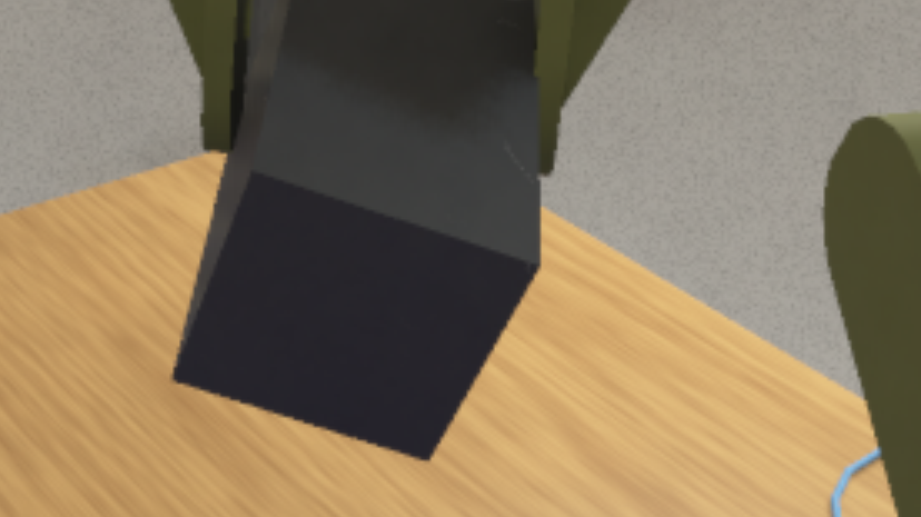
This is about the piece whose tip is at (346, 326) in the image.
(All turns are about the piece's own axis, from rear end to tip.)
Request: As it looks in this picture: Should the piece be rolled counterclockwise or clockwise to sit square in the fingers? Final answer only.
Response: Counterclockwise

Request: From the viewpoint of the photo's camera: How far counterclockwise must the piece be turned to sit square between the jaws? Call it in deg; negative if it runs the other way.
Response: 17
